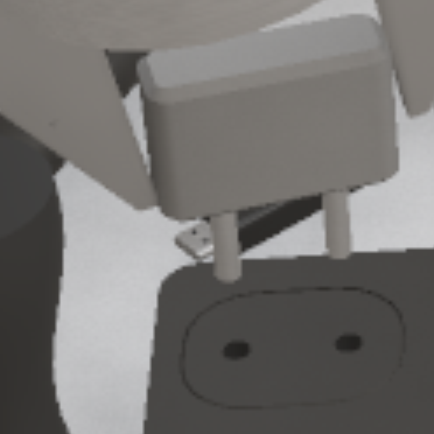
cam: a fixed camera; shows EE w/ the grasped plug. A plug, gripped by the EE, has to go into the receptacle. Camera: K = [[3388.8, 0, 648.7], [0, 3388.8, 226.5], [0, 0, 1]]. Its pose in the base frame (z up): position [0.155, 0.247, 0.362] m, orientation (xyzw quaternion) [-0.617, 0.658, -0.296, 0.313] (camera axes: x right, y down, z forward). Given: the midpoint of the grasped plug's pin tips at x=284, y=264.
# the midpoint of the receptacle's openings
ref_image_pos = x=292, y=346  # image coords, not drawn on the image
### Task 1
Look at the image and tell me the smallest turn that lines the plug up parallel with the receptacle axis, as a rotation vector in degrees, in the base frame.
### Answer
[-2, 0, 0]

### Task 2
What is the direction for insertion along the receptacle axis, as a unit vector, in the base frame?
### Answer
[0.00, 0.00, -1.00]

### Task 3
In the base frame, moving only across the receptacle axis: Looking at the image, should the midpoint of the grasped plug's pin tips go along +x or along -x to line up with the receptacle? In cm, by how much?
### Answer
-x, 0.65 cm

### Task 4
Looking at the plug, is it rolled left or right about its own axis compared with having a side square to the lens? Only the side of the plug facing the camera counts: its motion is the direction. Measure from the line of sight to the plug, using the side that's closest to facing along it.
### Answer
right

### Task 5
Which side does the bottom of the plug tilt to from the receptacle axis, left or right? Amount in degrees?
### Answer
left, 2 degrees

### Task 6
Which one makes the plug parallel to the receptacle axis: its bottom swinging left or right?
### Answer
right

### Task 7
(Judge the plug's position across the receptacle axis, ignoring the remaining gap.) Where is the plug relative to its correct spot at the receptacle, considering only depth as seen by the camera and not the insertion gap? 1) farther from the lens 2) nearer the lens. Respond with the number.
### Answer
1

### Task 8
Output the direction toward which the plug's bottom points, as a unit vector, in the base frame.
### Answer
[0.00, 0.04, -1.00]

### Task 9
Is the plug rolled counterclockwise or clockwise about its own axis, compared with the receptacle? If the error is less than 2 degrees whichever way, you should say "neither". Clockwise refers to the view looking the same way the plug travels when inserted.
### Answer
counterclockwise

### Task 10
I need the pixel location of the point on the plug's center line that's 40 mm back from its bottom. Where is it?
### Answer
x=265, y=73

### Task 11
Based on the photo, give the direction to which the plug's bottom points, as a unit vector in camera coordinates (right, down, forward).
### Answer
[0.01, 0.78, 0.63]

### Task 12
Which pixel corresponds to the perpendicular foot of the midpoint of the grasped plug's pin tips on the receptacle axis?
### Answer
x=283, y=289

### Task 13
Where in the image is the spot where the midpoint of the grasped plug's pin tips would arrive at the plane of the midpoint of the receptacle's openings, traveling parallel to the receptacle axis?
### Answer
x=293, y=321
